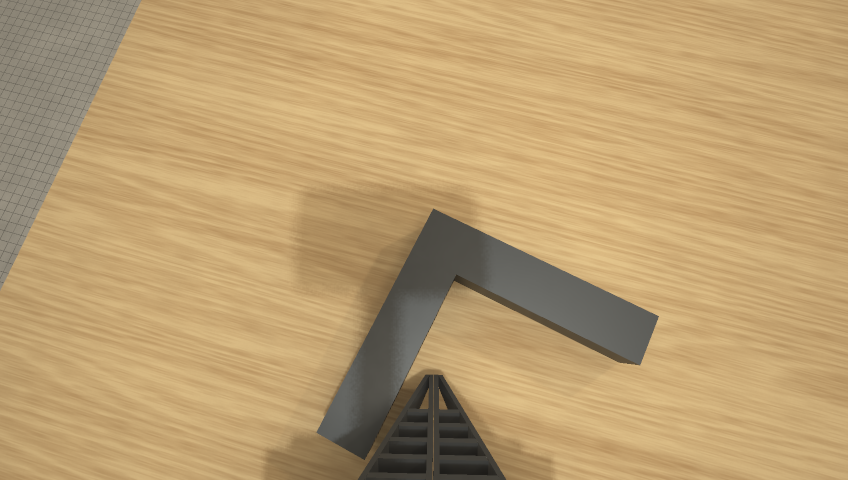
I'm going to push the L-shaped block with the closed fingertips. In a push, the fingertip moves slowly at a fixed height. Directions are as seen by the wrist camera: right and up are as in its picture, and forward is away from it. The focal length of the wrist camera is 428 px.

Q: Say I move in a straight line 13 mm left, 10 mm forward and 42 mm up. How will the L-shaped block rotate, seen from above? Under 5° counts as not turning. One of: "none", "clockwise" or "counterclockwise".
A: clockwise
